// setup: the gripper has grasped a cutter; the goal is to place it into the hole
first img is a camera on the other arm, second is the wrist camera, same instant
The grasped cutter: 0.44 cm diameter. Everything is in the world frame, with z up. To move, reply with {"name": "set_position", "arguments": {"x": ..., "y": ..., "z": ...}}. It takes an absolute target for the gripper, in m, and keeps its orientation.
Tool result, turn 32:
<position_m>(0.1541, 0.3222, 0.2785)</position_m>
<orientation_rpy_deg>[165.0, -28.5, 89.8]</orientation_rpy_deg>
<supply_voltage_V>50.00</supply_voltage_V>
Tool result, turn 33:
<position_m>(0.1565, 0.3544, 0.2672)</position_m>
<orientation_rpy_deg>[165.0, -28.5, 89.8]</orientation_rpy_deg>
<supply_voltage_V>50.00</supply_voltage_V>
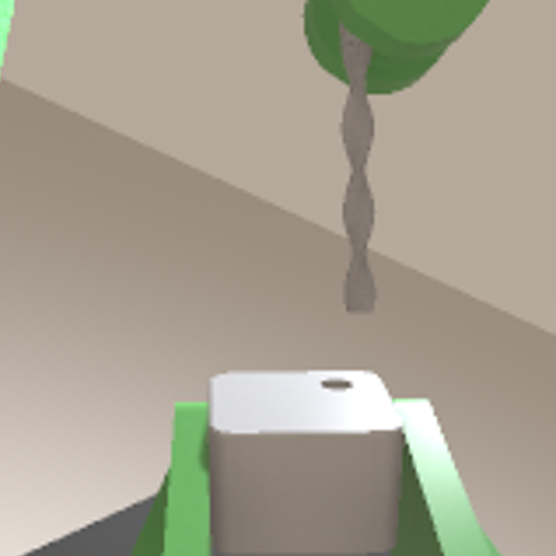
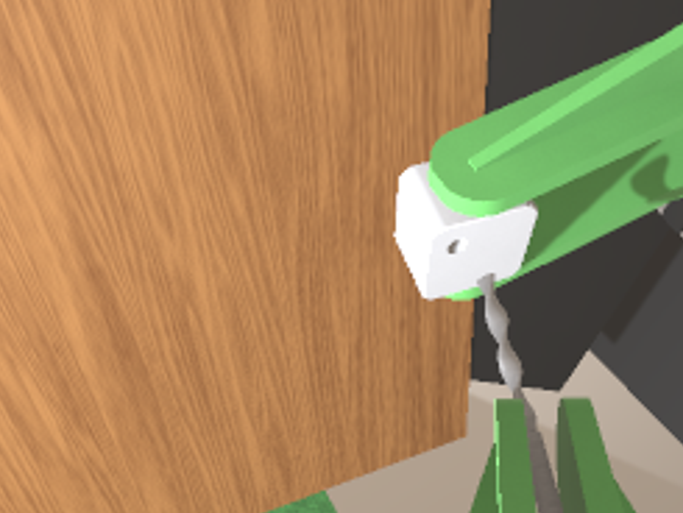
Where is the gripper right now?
(0.1565, 0.3544, 0.2672)
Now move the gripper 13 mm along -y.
{"name": "set_position", "arguments": {"x": 0.1565, "y": 0.3414, "z": 0.2672}}
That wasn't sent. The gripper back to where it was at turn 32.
{"name": "set_position", "arguments": {"x": 0.1541, "y": 0.3222, "z": 0.2785}}
